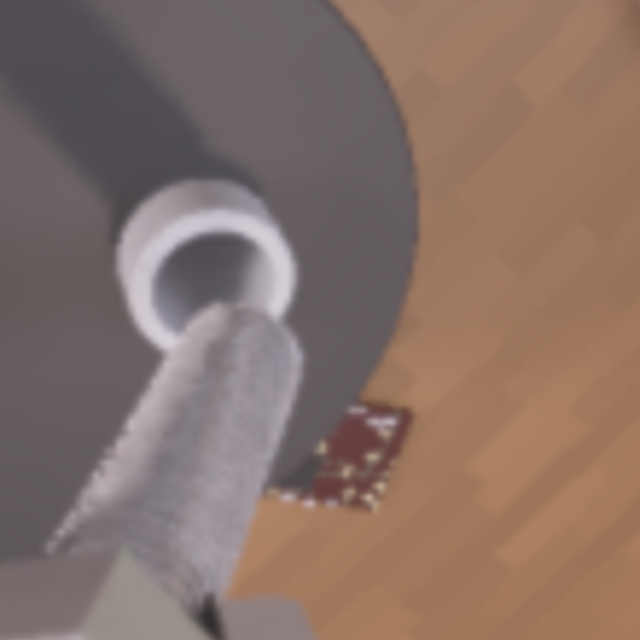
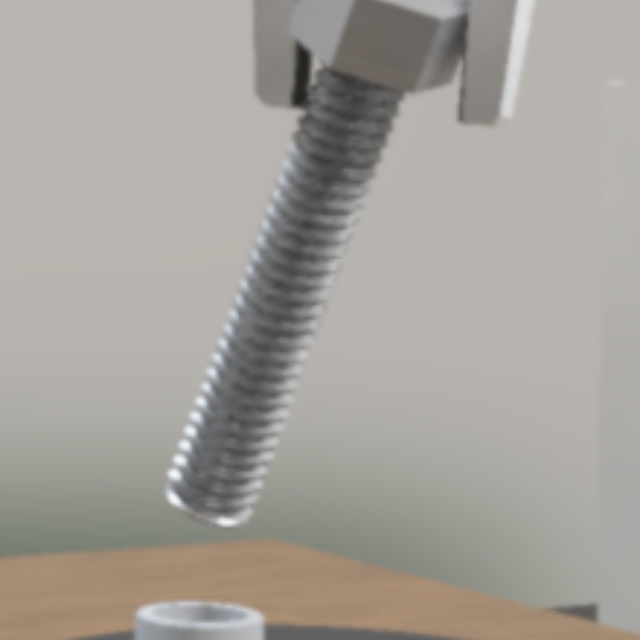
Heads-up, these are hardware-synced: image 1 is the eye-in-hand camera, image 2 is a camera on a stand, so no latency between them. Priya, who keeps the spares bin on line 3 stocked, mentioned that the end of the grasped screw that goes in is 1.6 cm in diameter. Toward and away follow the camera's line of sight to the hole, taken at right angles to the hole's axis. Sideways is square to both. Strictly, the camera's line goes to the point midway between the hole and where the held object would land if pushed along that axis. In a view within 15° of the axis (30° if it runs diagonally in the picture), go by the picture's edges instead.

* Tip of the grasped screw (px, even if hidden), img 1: (238, 362)
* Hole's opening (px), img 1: (213, 287)
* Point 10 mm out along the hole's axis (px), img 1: (229, 324)
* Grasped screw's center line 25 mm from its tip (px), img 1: (206, 431)
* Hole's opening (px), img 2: (199, 613)
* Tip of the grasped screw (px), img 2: (206, 505)
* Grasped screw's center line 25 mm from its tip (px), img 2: (251, 381)
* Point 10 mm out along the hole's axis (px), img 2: (200, 556)
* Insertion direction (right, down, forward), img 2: [-0.02, 1.00, -0.03]
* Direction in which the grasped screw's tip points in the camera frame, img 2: [-0.29, 0.91, 0.30]
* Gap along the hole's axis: 0.0189 m
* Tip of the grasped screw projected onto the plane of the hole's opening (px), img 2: (204, 613)
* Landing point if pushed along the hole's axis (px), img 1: (207, 290)
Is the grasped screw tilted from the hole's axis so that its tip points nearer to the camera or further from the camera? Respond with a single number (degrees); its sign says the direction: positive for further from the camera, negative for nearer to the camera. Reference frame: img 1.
21
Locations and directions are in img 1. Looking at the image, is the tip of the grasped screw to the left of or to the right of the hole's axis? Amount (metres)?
0.0008 m left
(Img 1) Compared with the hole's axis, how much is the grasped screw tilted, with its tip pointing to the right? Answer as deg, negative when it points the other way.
14
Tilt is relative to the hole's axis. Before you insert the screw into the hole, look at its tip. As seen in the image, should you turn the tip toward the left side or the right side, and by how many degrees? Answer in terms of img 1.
The left side, 14 degrees
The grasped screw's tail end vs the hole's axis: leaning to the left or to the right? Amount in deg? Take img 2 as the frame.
17° right
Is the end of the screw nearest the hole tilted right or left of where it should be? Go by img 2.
left
